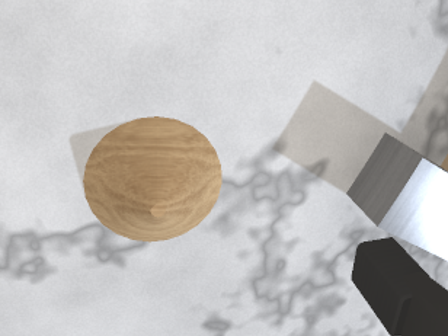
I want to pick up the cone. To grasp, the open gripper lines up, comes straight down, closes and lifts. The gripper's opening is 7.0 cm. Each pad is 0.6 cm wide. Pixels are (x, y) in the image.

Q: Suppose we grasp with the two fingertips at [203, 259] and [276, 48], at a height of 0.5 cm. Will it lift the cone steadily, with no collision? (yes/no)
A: no
